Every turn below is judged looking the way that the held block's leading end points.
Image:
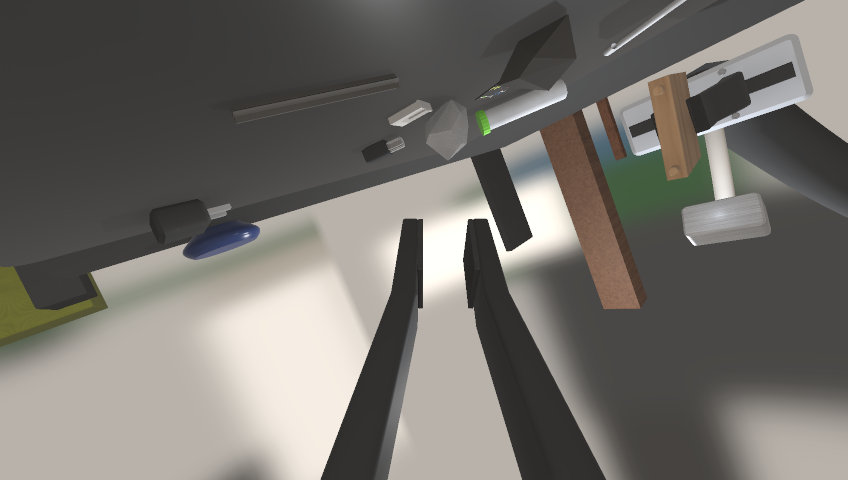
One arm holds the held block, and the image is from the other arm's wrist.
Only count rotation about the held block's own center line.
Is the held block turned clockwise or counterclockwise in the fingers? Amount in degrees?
5.8 degrees counterclockwise
